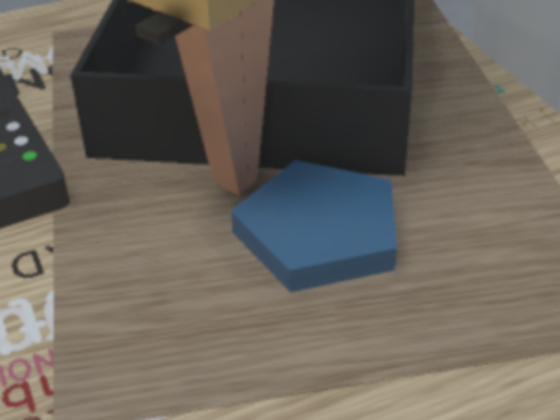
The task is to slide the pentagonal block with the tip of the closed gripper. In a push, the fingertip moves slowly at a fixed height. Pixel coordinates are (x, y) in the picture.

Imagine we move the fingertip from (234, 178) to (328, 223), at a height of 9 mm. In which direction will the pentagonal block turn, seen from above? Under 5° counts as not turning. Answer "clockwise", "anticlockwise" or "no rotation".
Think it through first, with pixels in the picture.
In the picture, it goes mostly right.
The center of mass is at (320, 223).
The push's line passes through the center of mass.
Pushing right, through the center of mass, slides it with almost no turn.
Answer: no rotation
